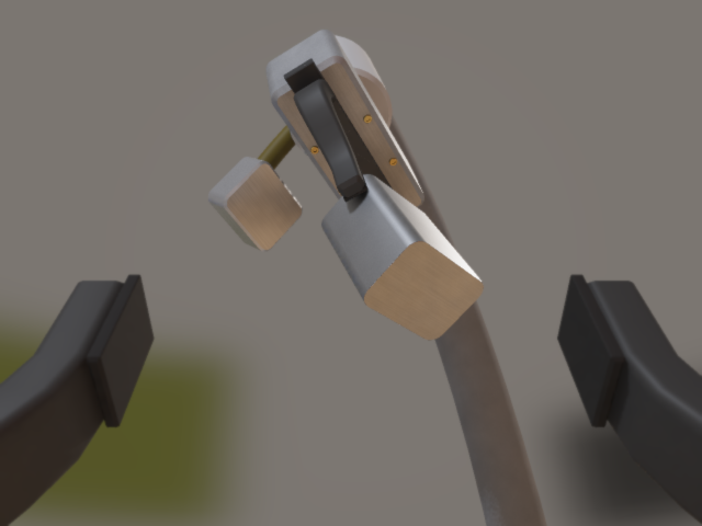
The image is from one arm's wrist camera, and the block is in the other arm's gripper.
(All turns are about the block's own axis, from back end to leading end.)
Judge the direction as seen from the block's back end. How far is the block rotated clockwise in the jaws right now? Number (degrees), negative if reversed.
+18
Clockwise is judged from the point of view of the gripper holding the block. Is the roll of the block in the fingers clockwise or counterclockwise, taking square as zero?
clockwise
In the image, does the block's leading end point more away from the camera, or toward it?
toward
